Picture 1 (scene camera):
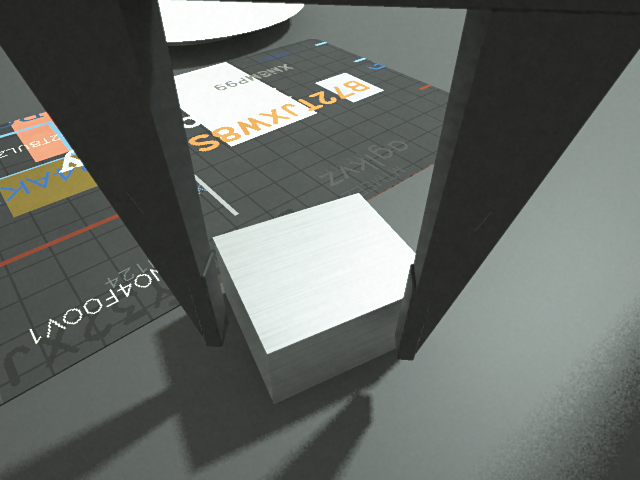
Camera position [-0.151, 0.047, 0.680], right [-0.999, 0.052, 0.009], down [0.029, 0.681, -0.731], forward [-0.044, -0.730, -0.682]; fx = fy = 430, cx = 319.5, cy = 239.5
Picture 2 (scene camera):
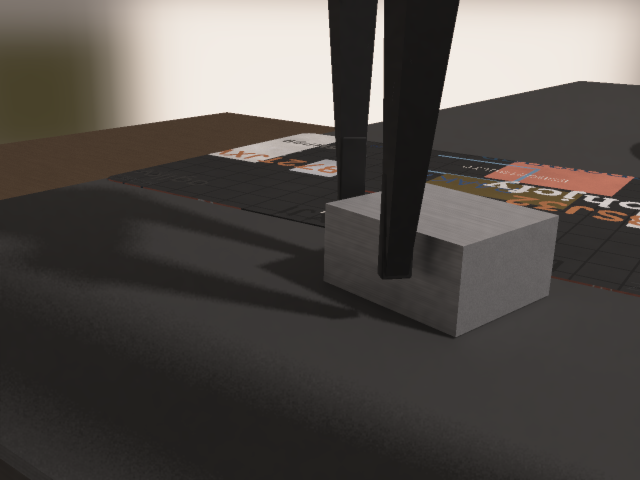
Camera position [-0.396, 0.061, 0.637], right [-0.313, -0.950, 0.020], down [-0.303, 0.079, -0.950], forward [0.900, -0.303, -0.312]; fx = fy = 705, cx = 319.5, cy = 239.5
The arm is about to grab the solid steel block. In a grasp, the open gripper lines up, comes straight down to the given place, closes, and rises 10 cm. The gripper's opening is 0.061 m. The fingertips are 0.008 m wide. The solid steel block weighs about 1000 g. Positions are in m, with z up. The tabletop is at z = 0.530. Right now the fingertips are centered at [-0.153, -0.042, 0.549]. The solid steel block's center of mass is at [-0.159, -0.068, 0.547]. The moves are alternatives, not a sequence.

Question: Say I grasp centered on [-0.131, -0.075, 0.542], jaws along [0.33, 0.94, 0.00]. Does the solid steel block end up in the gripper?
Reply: No

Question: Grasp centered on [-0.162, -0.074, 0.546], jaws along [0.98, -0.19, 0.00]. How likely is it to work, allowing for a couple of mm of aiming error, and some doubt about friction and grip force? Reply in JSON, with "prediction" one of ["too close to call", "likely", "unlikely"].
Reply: {"prediction": "unlikely"}

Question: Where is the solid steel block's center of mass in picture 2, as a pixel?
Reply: [437, 249]

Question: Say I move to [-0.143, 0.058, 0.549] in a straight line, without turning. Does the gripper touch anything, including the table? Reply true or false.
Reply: false

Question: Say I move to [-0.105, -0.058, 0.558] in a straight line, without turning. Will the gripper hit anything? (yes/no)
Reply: yes
